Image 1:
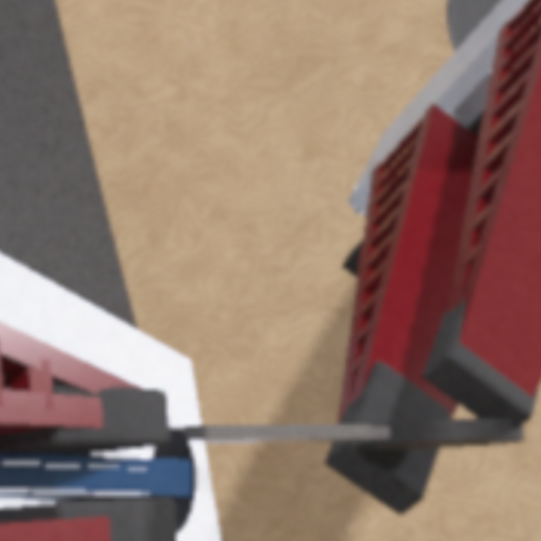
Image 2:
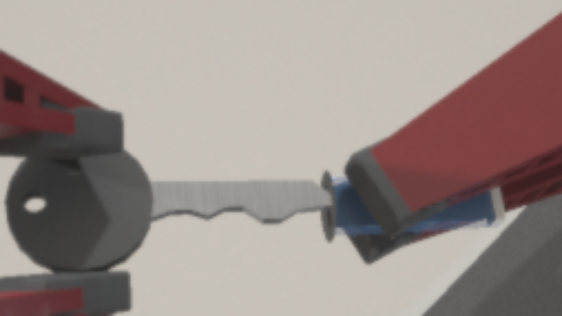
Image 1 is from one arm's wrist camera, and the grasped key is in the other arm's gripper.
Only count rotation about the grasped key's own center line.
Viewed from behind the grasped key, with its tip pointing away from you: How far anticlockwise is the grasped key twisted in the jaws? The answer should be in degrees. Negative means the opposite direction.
24
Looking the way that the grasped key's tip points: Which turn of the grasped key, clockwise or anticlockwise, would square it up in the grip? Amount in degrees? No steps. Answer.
Clockwise, 24 degrees
